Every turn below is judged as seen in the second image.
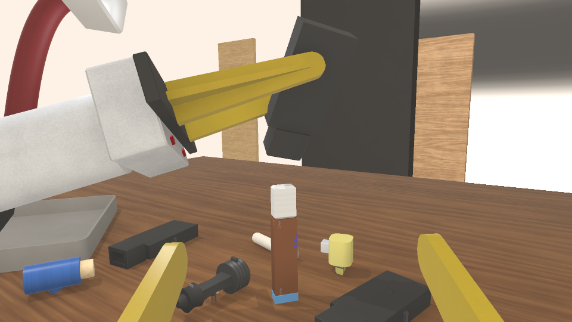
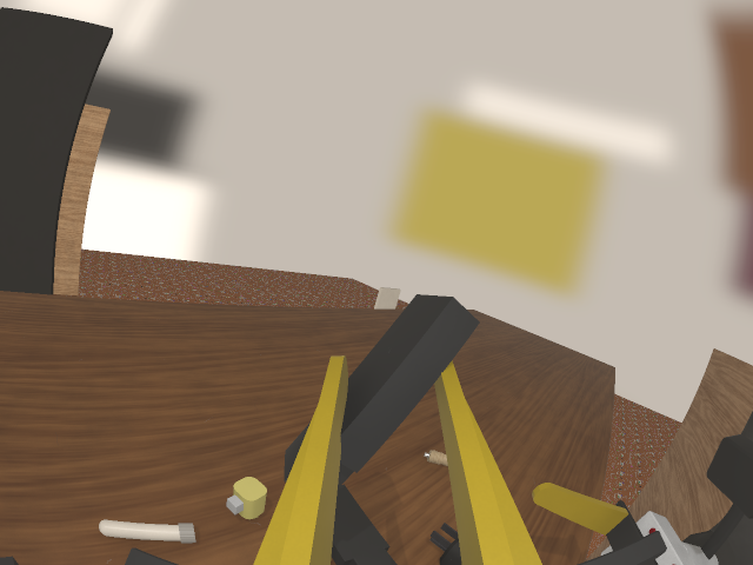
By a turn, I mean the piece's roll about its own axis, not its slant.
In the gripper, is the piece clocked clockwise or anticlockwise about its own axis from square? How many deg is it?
Anticlockwise, 20 deg
